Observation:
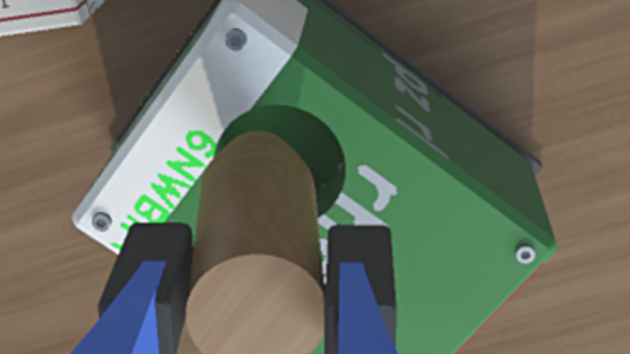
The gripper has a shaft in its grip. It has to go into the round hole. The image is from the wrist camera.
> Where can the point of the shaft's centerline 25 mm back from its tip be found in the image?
(257, 224)
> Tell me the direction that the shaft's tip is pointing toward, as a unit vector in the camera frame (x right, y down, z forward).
[-0.07, -0.47, 0.88]
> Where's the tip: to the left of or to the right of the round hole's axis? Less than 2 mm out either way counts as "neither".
left
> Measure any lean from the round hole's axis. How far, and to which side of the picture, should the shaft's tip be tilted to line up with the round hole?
6° to the right
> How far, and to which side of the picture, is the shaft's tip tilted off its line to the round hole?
6° to the left
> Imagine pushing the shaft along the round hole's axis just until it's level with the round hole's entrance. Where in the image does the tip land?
(260, 154)
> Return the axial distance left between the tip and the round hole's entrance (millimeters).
5.2
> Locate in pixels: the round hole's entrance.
(279, 168)
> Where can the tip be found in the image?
(257, 164)
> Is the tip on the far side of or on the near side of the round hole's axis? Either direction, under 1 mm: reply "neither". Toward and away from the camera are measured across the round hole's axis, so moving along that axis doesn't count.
near side
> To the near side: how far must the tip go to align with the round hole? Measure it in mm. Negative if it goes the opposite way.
-1.7
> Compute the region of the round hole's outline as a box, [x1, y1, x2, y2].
[212, 104, 346, 228]
